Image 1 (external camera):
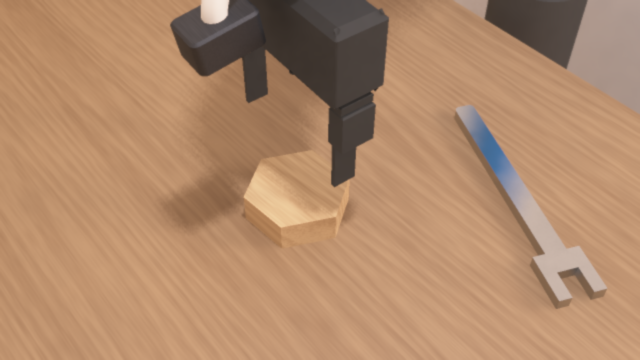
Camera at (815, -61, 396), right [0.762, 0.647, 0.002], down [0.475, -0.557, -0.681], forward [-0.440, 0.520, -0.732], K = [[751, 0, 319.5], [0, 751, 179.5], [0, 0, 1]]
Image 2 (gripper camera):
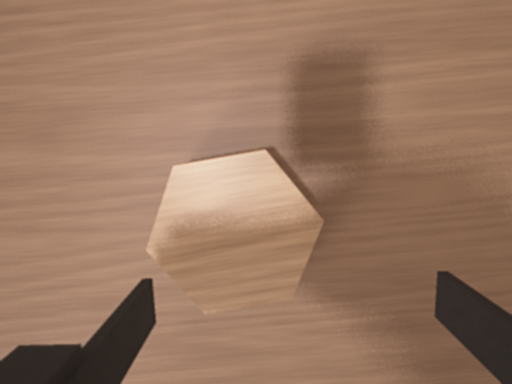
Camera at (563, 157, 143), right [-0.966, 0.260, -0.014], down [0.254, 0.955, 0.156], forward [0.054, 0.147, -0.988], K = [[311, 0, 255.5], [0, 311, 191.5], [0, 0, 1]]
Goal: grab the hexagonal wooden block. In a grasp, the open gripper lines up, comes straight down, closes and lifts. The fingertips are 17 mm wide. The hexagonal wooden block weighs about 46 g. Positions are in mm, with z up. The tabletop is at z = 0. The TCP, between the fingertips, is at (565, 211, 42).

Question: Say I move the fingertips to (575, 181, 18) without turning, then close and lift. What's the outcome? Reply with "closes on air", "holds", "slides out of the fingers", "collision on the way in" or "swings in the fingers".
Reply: holds

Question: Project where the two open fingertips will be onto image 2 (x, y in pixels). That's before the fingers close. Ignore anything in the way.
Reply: (130, 210) and (365, 204)
